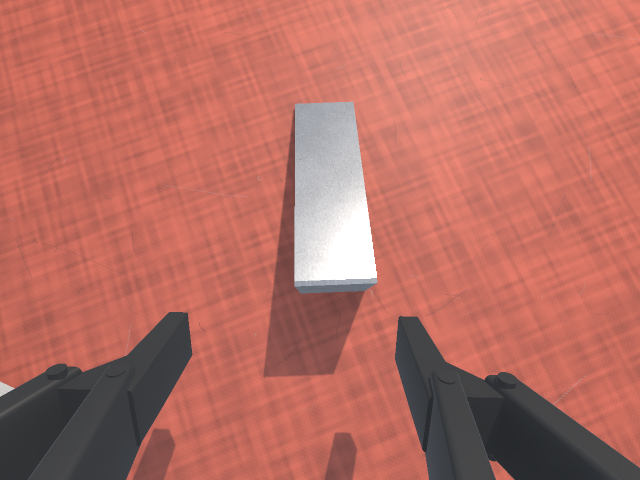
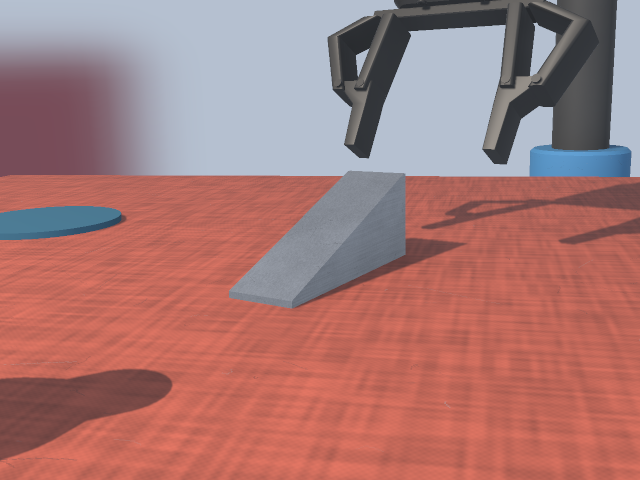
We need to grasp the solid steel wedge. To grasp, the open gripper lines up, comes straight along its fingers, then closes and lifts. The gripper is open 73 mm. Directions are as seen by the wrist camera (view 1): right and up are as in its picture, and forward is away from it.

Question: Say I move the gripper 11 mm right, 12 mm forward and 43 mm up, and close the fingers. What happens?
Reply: The fingers miss it, and close on air.
